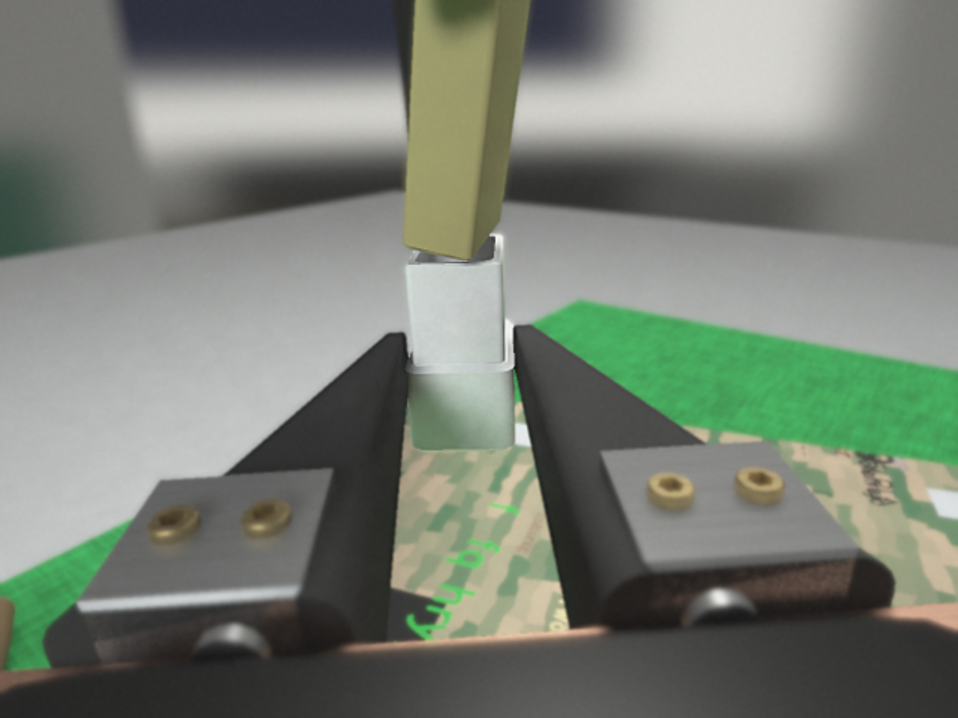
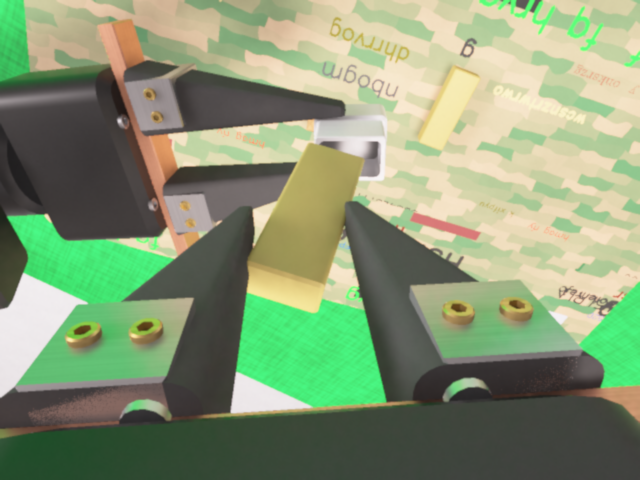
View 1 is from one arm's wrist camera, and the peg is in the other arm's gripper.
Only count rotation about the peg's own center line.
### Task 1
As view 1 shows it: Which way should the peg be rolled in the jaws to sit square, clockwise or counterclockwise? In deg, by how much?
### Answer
Counterclockwise, 11°
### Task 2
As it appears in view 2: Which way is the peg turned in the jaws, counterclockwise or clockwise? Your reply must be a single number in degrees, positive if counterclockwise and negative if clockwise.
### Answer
-11
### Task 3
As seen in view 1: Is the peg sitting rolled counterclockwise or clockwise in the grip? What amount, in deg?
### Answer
Clockwise, 11°
